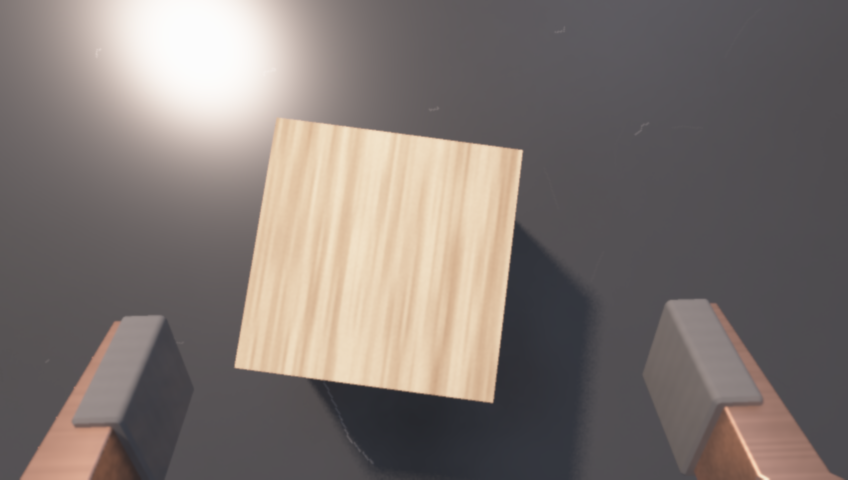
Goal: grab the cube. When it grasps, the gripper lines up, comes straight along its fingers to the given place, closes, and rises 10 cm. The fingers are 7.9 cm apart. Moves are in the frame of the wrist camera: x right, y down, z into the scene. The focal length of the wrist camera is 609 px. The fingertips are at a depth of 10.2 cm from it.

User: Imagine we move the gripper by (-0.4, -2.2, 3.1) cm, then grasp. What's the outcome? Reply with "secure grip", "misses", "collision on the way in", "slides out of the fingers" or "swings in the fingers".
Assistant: misses

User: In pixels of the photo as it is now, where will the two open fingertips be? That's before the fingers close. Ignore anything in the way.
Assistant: (220, 224) and (580, 214)

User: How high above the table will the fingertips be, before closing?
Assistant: 7.3 cm

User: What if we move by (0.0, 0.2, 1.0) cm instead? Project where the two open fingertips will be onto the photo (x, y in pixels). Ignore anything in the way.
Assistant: (203, 352) and (632, 339)
